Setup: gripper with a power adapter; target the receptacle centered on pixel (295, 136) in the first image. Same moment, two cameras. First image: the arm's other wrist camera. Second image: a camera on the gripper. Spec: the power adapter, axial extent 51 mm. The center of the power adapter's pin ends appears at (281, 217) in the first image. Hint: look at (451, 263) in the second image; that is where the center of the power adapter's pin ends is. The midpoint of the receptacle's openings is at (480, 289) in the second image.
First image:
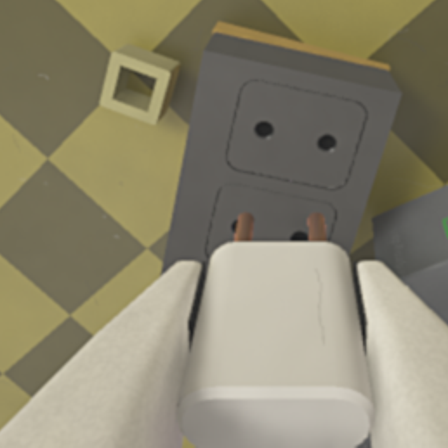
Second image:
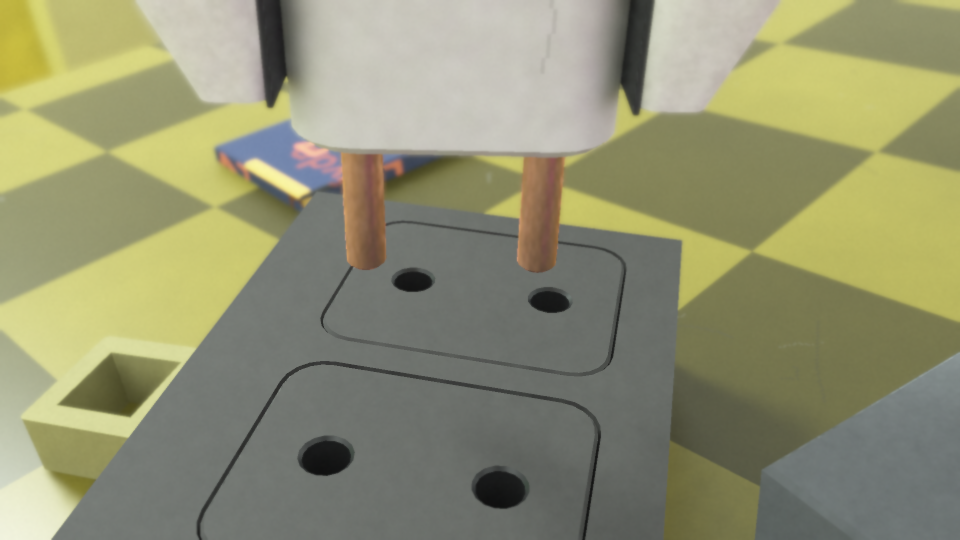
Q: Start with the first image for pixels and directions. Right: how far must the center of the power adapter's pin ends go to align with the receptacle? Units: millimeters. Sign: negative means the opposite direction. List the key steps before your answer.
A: Tip at (281, 217), receptacle at (295, 136)
Gap along the axis ≈ 14.9 mm
Pushed straight in, it lands at (282, 185)
Its miss has a component of 13.2 px left
Scale that way ≈ 3.35 px/mm
Offset = 13.2 / 3.35 = 3.9 mm
So: +3.9
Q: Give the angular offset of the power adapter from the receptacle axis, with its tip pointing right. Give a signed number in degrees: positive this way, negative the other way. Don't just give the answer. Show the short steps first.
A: Tip at (281, 217)
50 mm back along its center line: (275, 417)
If it were straight, that would be at (275, 417)
The difference has a component of 0.0 px left
At about 6.03 px/mm, that's 0.0 / 6.03 = 0.0 mm
Its rear end leans asin(0.0 / 50) = 0° that way
So: 0
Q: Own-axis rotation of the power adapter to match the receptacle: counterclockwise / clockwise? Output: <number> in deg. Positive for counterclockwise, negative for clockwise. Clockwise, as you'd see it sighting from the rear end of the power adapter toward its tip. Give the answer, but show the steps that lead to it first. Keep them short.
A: Across its tip, its midline runs from (238, 217) to (323, 217)
Matched to the receptacle, that would run from (239, 209) to (322, 226)
So it's rolled about 13° counterclockwise
So: -13
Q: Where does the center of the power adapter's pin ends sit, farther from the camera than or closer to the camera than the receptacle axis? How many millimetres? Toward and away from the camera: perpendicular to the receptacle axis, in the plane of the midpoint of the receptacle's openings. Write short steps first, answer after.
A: The first image: tip at (281, 217), receptacle at (295, 136)
The second image: tip at (451, 263), receptacle at (480, 289)
Let g be the gap along the axis, d the offset away from the first image's camera, and s the offset to the right in the first image
s ≈ -3.9 mm
In the first image it looks 21.4 mm out along the axis: 0.48 g + 0.88 d + 0.03 s = 21.4
In the second image it looks 2.8 mm out along the axis: 0.82 g - 0.57 d + 0.02 s = 2.8
Solving: g = 14.9 mm, d = 16.3 mm
So: Farther, 16.3 mm
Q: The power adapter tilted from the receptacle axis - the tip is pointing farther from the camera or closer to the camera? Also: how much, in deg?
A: 0 degrees
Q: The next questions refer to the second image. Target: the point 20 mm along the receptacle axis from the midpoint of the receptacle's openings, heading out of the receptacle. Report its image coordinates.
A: (485, 156)
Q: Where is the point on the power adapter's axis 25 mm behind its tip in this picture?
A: (455, 47)
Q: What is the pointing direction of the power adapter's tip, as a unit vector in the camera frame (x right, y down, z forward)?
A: [-0.03, 0.83, 0.55]
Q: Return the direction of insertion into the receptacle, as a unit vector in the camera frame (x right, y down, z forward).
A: [-0.03, 0.83, 0.55]
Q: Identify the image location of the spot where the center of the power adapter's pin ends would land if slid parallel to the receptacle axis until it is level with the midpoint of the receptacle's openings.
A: (450, 366)
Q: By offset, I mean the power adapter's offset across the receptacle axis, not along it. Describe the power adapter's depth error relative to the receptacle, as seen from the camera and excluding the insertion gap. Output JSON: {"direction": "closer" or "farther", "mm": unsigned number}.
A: {"direction": "closer", "mm": 16.5}
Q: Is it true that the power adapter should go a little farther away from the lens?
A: Yes
